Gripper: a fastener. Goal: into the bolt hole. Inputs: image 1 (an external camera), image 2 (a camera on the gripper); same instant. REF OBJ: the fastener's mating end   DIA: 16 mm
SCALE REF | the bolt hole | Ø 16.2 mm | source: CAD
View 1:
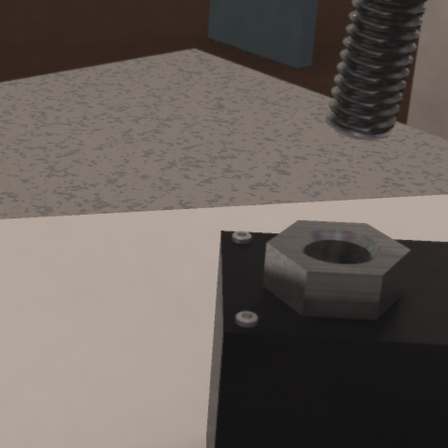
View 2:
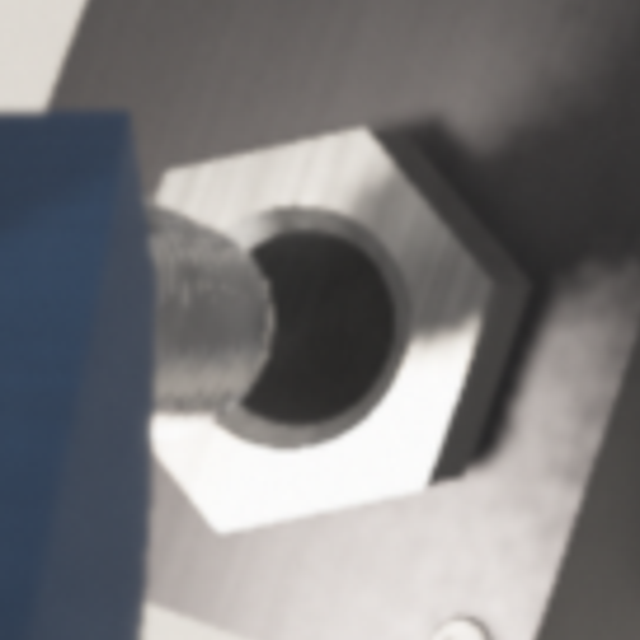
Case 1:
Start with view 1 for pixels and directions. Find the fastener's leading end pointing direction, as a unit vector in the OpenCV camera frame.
[-0.11, 0.85, 0.52]
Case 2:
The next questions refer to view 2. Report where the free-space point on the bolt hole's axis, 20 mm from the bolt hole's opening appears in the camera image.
(199, 331)
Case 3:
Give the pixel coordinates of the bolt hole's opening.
(292, 327)
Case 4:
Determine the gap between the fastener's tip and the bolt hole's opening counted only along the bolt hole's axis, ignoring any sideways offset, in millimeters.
31 mm
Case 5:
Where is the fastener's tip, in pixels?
(166, 327)
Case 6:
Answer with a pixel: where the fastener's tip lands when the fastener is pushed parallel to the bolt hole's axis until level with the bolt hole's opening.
(313, 322)
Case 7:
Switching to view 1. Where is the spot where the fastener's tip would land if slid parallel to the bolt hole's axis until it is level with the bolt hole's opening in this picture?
(342, 249)
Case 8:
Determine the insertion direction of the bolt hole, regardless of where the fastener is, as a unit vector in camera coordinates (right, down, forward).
[-0.01, 0.89, 0.45]
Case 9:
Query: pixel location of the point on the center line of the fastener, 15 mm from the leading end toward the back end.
(374, 65)
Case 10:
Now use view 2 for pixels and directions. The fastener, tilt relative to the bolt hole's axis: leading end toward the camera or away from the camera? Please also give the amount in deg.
away, 6°
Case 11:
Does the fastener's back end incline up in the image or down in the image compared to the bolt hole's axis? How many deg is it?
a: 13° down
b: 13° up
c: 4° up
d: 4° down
c
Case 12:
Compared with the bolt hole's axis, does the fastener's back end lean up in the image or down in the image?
up
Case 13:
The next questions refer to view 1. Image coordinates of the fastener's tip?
(358, 127)
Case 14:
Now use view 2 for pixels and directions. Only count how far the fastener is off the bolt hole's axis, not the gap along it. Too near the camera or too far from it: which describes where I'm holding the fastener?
Too near the camera.
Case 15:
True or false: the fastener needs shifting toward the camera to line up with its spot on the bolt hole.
False
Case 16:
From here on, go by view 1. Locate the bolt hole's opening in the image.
(338, 246)
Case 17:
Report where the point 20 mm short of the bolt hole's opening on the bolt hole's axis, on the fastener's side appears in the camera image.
(347, 168)
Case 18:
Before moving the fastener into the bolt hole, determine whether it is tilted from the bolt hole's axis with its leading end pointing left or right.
left
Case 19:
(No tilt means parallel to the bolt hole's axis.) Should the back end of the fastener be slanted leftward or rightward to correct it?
It should be slanted leftward.
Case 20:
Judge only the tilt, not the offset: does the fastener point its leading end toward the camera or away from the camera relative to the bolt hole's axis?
away
